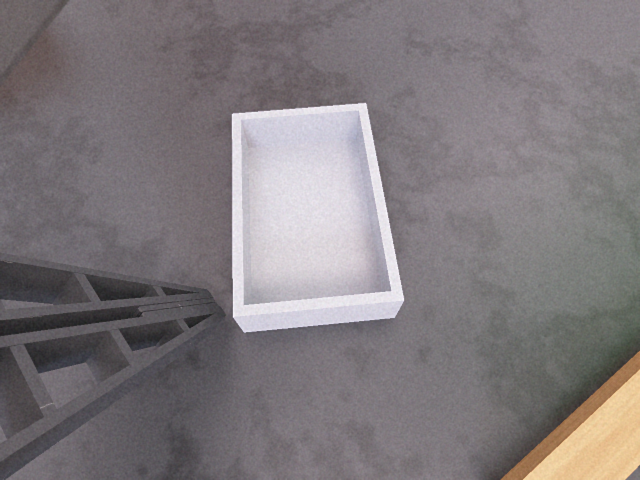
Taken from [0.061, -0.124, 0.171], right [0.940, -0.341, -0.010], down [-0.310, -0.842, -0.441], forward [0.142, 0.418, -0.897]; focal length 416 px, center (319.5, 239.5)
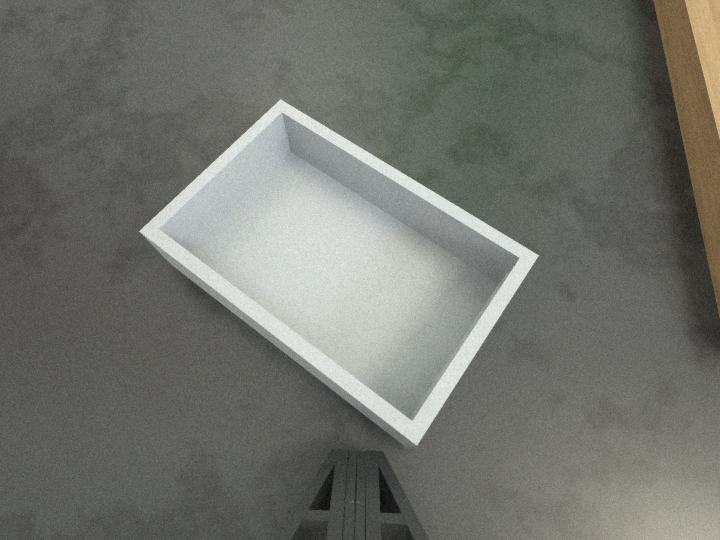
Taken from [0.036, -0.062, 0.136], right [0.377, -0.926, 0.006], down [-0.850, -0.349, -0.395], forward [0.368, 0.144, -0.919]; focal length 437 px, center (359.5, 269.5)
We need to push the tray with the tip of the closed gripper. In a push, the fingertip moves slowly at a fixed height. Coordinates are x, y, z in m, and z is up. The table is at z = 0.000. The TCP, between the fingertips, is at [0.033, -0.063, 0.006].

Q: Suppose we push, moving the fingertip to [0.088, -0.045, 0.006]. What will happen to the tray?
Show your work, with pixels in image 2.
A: The push goes from [356, 472] to [369, 273].
In image 2, it goes mostly up.
The center of mass is at [339, 264].
The push's line passes right of the center of mass.
Pushing up, right of the center of mass, turns it counterclockwise.
Answer: It slides, and turns counterclockwise by about 30° (seen from above).
